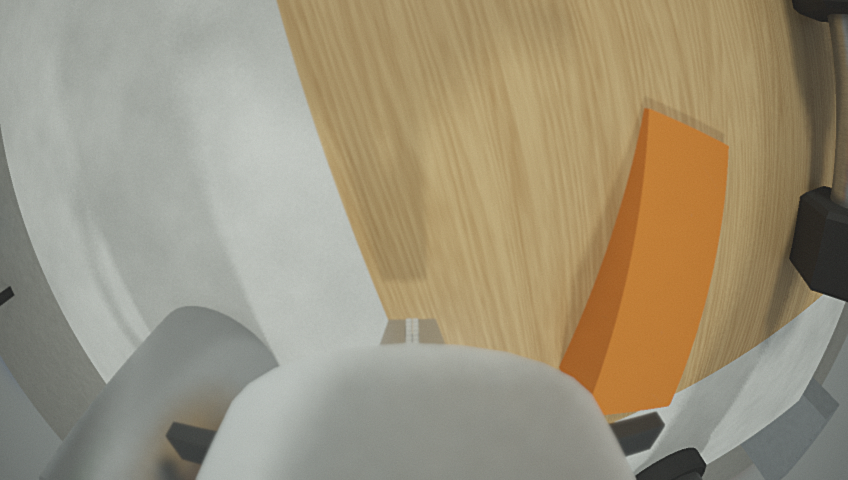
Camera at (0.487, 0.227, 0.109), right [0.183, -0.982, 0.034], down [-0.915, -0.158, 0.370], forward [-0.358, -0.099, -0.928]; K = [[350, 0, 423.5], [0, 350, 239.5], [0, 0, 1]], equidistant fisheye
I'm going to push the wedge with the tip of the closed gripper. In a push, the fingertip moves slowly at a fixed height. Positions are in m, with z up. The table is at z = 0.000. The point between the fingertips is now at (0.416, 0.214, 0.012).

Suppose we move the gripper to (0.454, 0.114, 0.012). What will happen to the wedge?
It slides, and turns clockwise by about 35° (seen from above).
